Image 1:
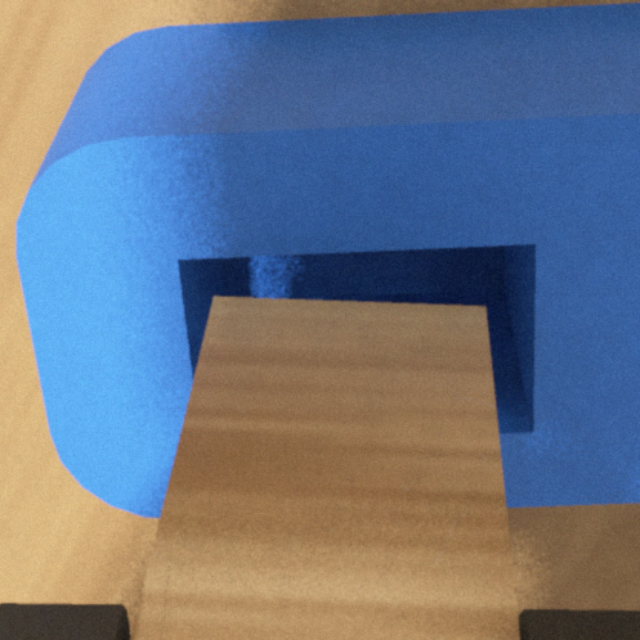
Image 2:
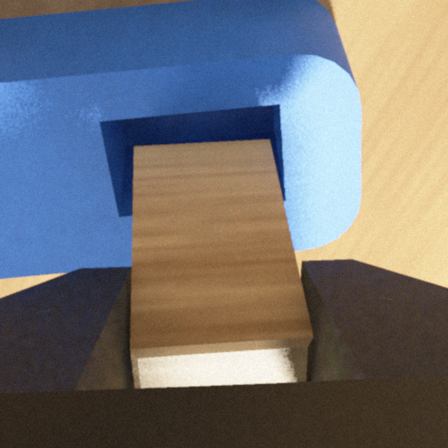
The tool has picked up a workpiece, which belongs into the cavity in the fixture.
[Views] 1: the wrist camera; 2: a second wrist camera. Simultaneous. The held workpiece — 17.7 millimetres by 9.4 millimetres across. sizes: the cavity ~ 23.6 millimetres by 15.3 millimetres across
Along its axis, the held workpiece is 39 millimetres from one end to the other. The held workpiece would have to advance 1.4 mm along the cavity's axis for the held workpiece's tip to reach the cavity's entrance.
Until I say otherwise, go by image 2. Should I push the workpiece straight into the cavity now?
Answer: Not yet. Twist the workpiece 4° counterclockwise, as seen from its tail end. Then slide it straight in.
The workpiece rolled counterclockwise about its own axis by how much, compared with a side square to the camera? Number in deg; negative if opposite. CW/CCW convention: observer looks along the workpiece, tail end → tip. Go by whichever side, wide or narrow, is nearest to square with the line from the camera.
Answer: -3
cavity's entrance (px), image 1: [361, 349]
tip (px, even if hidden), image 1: [348, 355]
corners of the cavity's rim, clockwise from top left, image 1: [177, 259], [536, 244], [533, 432], [201, 445]
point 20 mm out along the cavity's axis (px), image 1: [363, 554]
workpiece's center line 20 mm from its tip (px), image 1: [334, 568]
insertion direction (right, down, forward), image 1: [0.01, -0.45, 0.89]
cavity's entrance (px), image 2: [196, 162]
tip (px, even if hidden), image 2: [203, 170]
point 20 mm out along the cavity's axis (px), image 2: [198, 253]
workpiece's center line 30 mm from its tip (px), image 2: [217, 319]
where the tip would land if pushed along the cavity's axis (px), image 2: [203, 165]
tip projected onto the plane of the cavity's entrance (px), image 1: [348, 343]
